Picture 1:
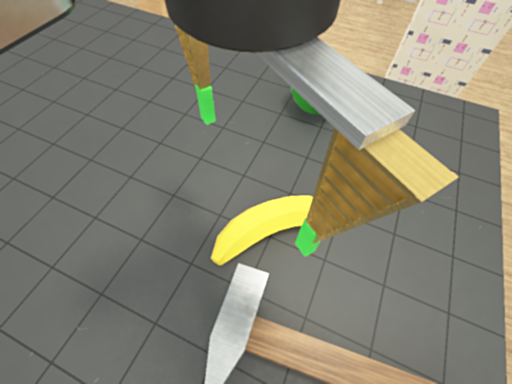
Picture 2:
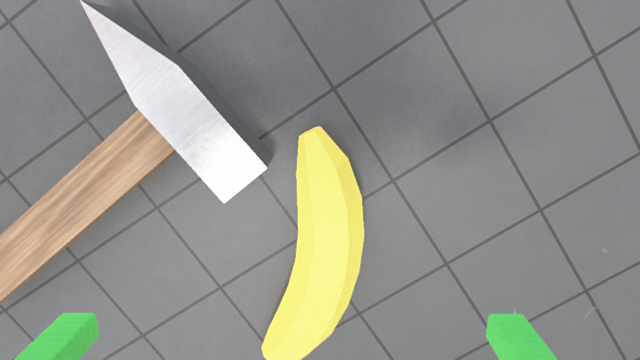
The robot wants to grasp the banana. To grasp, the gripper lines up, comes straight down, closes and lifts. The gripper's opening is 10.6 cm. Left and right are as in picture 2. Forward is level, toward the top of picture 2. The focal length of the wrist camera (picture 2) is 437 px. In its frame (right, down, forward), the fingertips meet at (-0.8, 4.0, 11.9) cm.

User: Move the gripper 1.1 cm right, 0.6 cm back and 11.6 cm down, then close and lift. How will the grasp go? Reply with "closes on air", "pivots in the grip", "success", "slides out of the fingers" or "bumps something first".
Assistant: success
